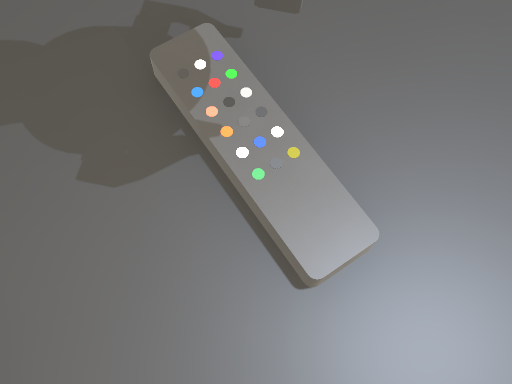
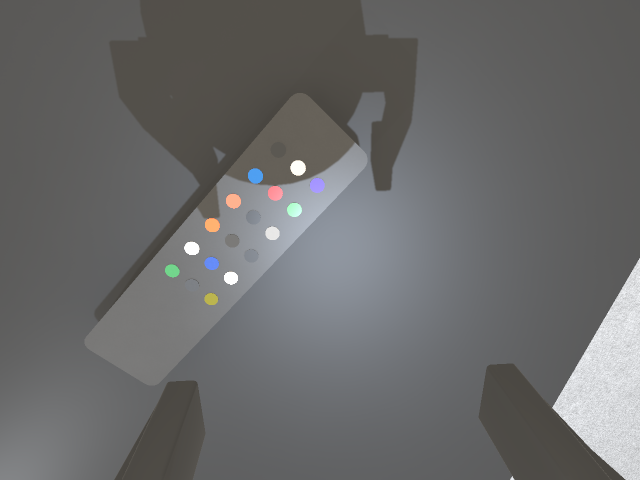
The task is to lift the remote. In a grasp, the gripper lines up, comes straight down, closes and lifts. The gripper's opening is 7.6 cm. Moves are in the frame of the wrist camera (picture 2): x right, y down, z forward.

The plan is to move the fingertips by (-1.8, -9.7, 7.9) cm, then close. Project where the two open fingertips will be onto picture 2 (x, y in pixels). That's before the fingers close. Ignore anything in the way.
(217, 130) and (375, 127)

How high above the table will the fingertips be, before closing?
0.4 cm

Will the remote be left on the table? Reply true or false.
true

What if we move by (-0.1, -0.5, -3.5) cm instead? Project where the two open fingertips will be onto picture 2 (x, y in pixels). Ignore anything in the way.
(129, 472) and (556, 444)

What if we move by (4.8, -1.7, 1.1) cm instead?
(377, 333) and (623, 321)

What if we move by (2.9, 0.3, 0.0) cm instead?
(309, 417) and (585, 401)

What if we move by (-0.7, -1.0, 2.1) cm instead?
(202, 347) and (434, 336)

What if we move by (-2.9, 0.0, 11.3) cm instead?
(214, 318) and (347, 312)
